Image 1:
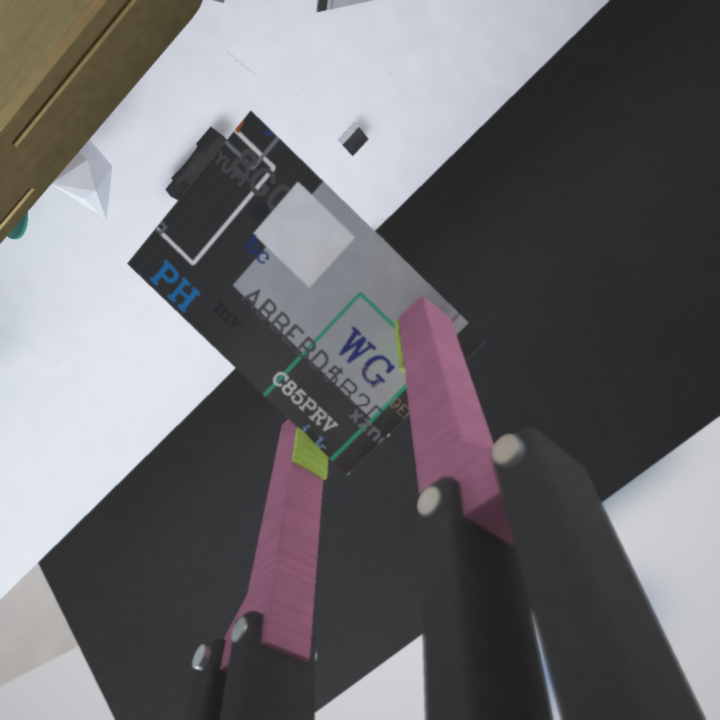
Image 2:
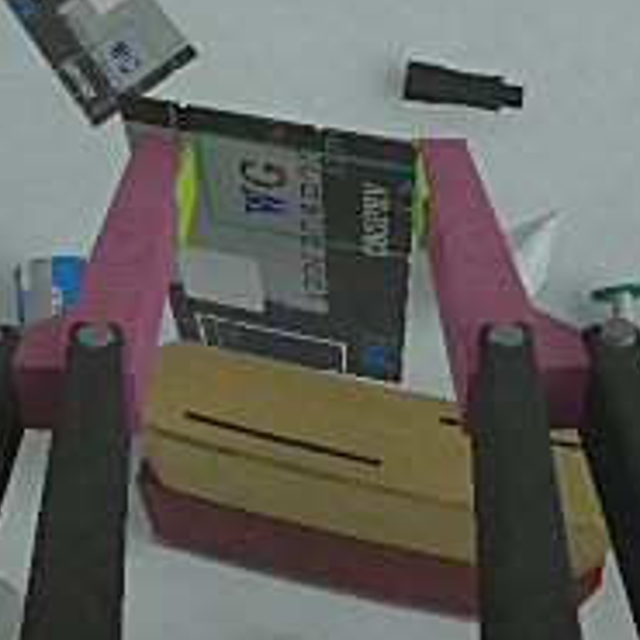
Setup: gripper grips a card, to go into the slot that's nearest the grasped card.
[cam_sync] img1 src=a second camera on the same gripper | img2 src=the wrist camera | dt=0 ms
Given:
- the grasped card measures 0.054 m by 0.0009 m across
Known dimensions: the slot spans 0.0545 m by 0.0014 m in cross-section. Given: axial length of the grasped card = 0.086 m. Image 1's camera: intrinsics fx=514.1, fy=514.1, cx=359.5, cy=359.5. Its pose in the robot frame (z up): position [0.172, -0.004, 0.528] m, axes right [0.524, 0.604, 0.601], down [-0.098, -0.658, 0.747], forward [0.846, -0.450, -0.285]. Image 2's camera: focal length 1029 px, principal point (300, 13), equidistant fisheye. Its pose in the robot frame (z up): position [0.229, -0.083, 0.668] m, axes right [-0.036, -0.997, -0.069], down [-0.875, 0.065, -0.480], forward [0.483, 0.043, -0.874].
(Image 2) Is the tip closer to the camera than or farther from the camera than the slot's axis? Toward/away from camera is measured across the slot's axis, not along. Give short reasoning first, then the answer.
Image 2: tip at (288, 361), slot at (281, 439)
Image 1: tip at (186, 189), slot at (76, 68)
Let g be the gap along the axis, d the offset away from image 2's camera, and s the offset to the right in image 2
s ≈ 1.5 mm
In image 2 it looks 18.7 mm out along the axis: 0.4 g + 0.92 d - 0.01 s = 18.7
In image 1 it looks 34.8 mm out along the axis: 0.8 g + 0.53 d + 0.27 s = 34.8
Solving: g = 41.5 mm, d = 2.3 mm
So: farther
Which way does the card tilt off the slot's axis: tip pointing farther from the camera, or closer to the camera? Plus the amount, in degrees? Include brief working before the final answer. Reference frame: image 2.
If it were straight, the card would be seen about 28° from end-on
It's seen about 29° from end-on
Its tail end leans 29 - 28 = 1° farther from the camera, so its tip points closer to the camera
So: 1 degree closer
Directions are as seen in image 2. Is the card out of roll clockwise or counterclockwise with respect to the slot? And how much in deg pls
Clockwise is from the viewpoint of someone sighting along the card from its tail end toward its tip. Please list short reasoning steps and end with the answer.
Across its tip, its midline runs from (185, 338) to (395, 382)
Matched to the slot, that would run from (185, 338) to (395, 382)
So it's rolled about 0°
So: 0 degrees
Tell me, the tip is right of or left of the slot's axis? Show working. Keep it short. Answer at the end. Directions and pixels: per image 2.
Tip at (288, 361), slot at (281, 439)
Gap along the axis ≈ 41.0 mm
Pushed straight in, it lands at (287, 430)
Its miss has a component of 5.7 px right
Scale that way ≈ 3.75 px/mm
Offset = 5.7 / 3.75 = 1.5 mm
So: right
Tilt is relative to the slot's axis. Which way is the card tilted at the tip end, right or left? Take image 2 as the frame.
Right
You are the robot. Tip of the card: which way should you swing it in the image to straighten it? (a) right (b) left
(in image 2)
b
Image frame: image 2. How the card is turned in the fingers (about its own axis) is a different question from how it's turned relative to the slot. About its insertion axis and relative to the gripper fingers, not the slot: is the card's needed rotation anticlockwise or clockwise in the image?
anticlockwise
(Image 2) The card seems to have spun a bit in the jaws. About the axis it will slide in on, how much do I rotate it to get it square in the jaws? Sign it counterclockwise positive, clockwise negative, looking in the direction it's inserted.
15°
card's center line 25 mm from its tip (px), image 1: (253, 254)
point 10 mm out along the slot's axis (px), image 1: (102, 97)
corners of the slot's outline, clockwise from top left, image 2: (189, 412), (378, 460), (377, 464), (187, 416)
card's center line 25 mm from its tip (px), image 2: (282, 306)
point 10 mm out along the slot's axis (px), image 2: (281, 424)
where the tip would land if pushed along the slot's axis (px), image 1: (81, 75)
